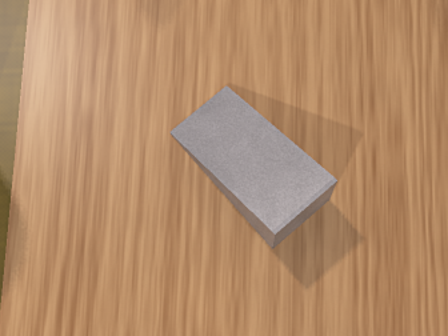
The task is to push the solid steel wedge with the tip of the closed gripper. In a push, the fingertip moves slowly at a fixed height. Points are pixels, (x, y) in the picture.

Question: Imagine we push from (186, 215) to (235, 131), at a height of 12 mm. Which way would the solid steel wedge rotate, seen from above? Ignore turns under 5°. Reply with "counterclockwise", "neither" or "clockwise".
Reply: clockwise

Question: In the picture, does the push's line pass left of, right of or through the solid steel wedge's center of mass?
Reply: Left of it

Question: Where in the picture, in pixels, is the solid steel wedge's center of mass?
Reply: (264, 176)

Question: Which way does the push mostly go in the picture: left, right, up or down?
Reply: up
